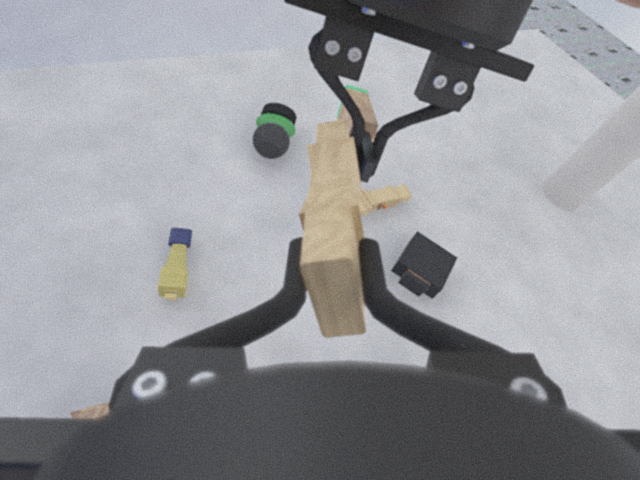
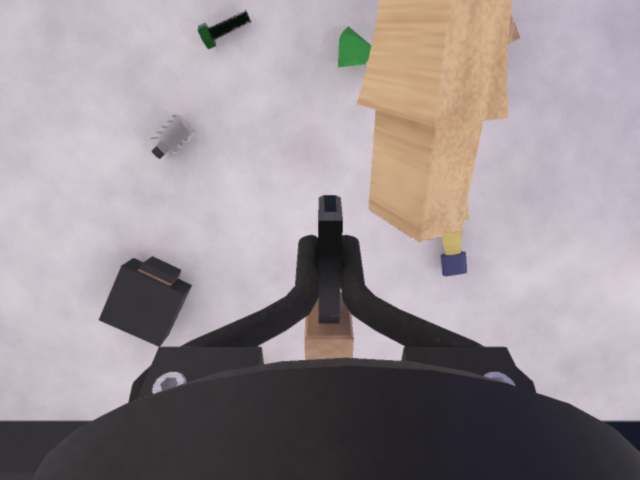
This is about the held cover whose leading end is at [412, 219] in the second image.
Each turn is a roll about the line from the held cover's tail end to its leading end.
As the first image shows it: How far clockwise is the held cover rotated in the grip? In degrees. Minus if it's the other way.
-11
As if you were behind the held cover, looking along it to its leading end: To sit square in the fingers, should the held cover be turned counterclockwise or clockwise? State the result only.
clockwise
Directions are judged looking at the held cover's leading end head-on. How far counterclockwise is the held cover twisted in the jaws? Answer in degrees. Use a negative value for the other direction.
-11
